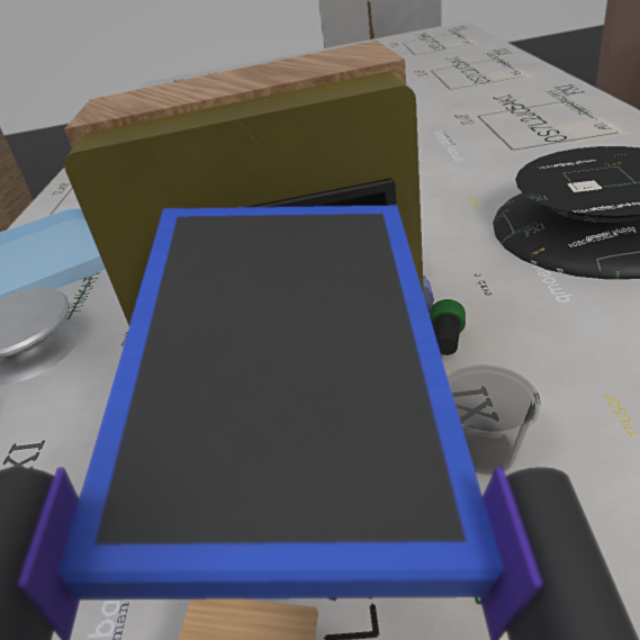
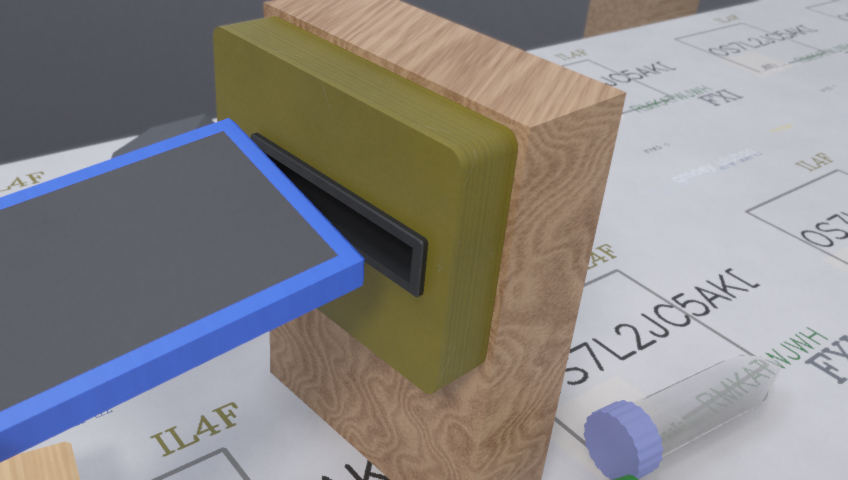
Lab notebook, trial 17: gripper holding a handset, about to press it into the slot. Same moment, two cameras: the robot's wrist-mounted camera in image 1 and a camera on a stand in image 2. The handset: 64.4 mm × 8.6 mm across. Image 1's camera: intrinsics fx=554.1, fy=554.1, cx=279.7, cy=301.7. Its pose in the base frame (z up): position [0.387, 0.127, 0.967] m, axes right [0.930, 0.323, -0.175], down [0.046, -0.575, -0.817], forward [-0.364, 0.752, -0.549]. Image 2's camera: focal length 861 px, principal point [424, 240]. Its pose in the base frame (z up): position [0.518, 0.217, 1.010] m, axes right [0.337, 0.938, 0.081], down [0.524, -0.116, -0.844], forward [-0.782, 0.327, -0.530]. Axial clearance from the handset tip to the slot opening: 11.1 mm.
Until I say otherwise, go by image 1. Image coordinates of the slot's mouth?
[280, 228]
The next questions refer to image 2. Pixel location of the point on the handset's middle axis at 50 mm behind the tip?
[104, 272]
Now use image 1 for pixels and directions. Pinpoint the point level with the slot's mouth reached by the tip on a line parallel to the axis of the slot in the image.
[277, 202]
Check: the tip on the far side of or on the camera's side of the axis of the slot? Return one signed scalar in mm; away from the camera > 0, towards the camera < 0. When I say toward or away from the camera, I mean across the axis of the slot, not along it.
-8.6
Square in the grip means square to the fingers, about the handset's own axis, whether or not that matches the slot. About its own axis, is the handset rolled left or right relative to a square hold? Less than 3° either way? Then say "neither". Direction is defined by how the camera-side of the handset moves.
neither
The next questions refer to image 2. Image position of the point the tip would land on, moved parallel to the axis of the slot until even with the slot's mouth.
[329, 182]
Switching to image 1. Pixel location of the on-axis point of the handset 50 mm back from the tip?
[280, 346]
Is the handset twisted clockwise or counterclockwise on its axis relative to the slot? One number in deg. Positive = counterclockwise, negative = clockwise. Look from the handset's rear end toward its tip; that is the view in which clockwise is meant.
-9
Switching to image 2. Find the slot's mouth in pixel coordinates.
[327, 210]
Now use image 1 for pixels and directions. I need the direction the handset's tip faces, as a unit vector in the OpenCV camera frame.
[0.00, -0.67, 0.75]
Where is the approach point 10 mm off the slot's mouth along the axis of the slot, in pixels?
[283, 243]
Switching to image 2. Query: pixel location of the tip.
[294, 194]
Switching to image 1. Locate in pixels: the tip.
[280, 218]
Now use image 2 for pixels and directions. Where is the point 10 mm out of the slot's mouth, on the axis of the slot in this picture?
[297, 221]
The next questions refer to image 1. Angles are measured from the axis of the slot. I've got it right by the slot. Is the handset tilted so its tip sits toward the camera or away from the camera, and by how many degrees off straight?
Tip toward the camera, 8°
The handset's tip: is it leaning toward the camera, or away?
toward
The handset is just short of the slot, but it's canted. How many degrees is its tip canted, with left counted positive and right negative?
-6°
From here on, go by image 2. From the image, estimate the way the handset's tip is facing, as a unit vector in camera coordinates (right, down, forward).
[0.79, -0.38, 0.47]
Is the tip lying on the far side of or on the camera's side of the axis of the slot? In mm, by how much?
camera's side, 5.5 mm
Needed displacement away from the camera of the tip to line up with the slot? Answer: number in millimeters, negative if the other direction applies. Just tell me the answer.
5.5
